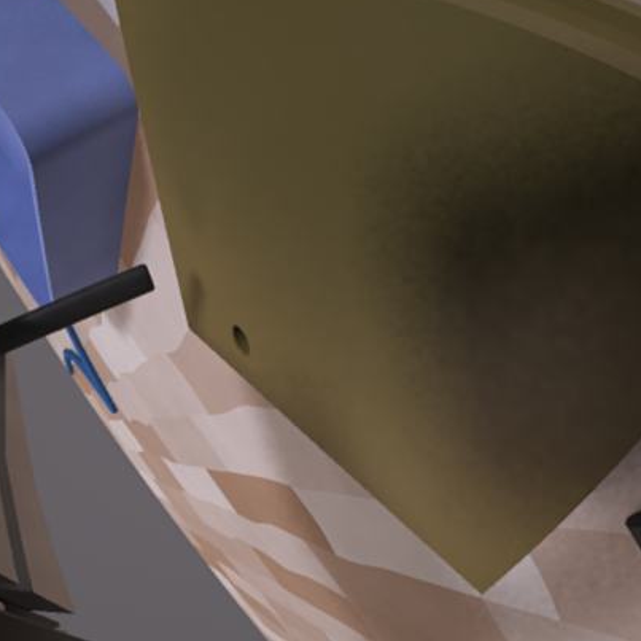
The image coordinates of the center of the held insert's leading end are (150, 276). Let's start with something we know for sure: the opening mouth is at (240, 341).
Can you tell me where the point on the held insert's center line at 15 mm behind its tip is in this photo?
(73, 308)
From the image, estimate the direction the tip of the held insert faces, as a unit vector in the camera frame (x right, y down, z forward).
[0.92, -0.38, 0.09]
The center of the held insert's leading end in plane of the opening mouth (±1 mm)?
no
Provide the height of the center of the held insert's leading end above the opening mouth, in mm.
10
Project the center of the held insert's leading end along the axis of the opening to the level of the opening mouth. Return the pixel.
(193, 249)
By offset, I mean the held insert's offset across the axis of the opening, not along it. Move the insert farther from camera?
Yes
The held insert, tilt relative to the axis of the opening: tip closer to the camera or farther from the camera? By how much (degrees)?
14 degrees closer
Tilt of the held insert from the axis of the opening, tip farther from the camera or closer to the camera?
closer
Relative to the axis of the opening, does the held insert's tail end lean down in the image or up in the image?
up
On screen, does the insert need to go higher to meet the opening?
No
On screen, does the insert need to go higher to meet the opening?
No
